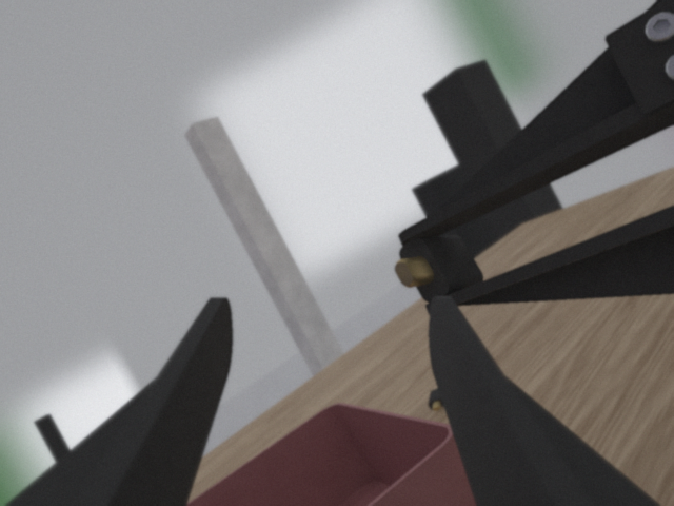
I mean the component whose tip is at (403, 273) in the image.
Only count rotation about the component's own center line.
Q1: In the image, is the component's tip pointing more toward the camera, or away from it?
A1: toward

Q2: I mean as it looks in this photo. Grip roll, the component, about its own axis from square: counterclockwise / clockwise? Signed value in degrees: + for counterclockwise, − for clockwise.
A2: 8

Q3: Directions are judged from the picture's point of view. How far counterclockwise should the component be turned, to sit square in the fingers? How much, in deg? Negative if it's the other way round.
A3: -8
